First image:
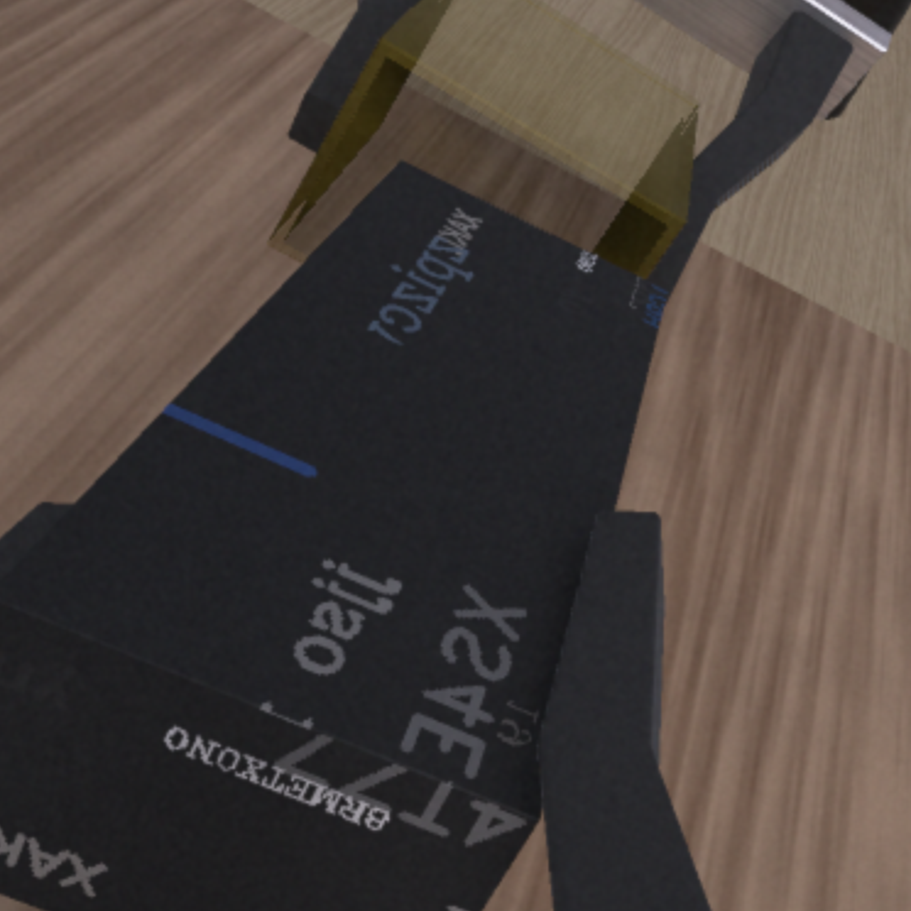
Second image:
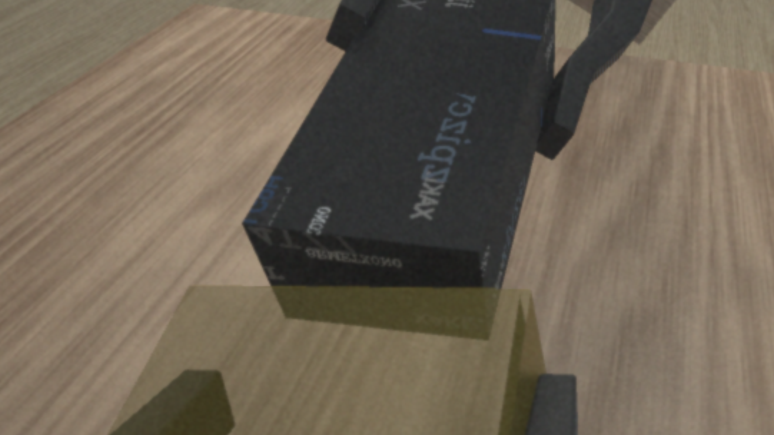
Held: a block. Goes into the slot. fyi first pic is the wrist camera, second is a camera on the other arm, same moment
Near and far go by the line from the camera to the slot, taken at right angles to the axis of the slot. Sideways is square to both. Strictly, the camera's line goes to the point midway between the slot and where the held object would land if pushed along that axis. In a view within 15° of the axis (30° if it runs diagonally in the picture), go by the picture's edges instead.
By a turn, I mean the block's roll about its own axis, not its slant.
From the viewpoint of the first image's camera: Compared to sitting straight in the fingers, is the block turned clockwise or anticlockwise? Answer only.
Clockwise
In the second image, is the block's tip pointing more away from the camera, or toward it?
Toward
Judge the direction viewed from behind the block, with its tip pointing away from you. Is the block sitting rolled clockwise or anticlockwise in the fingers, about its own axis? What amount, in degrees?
28° clockwise
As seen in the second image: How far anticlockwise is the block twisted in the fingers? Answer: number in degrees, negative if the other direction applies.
28
